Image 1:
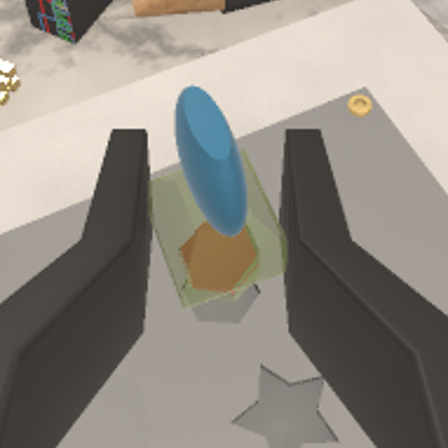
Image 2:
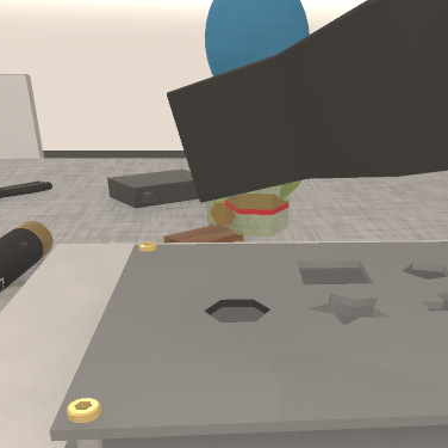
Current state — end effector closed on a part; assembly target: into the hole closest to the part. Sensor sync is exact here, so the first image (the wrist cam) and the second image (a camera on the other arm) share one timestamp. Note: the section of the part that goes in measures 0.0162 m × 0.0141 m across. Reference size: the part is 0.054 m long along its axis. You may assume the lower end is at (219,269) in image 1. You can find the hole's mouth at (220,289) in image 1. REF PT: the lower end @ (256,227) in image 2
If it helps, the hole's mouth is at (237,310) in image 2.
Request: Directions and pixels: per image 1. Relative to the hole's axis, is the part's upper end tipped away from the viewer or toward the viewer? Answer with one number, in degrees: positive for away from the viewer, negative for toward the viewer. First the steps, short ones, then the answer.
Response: If it were straight, the part would be seen about 25° from end-on
It's seen about 23° from end-on
Its upper end leans 25 - 23 = 2° toward the viewer, so its lower end points away from the viewer
=> -2

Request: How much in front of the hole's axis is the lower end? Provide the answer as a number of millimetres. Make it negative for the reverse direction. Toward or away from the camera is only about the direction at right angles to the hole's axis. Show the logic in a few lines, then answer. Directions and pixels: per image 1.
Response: Image 1: lower end at (219,269), hole at (220,289)
Image 2: lower end at (256,227), hole at (237,310)
Let g be the gap along the axis, d the offset away from image 1's camera, and s the offset to the right in image 1
s ≈ -0.3 mm
In image 1 it looks 4.1 mm out along the axis: 0.4 g + 0.92 d = 4.1
In image 2 it looks 21.3 mm out along the axis: 0.92 g + 0.18 d + 0.35 s = 21.3
Solving: g = 24.5 mm, d = -6.2 mm
=> 6.2

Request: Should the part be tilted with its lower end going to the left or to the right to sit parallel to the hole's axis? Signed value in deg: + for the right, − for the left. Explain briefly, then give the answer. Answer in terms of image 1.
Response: Lower end at (219,269)
50 mm back along its center line: (208,136)
If it were straight, that would be at (221,127)
The difference has a component of 13.6 px to the left
At about 6.62 px/mm, that's 13.6 / 6.62 = 2.1 mm
Its upper end leans asin(2.1 / 50) = 2° that way, so its lower end points to the right
=> -2

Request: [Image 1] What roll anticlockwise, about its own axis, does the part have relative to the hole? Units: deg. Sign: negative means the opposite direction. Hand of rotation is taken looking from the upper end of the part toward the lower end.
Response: -6

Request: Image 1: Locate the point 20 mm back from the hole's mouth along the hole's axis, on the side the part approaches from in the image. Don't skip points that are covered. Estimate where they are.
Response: (221,251)

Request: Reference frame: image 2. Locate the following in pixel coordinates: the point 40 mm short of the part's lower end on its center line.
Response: (257,54)

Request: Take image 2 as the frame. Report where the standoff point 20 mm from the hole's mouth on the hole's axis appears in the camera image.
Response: (235,241)

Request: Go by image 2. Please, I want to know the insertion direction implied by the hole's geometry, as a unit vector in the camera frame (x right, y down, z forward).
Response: [-0.02, 0.88, 0.47]

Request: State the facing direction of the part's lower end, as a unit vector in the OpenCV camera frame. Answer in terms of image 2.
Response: [-0.04, 0.86, 0.51]

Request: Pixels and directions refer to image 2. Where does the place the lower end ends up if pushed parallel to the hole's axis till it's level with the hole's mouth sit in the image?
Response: (257,314)

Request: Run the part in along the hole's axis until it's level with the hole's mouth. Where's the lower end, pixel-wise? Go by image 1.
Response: (219,314)

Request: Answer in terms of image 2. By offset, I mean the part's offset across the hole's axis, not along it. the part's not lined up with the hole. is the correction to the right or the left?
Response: to the left

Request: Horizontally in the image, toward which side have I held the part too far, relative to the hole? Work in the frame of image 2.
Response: The right.

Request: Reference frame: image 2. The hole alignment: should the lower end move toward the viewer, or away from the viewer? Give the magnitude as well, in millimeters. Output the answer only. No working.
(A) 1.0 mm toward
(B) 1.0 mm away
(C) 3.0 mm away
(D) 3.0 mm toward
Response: C

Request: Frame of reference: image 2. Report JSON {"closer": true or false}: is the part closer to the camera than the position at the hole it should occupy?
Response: {"closer": true}
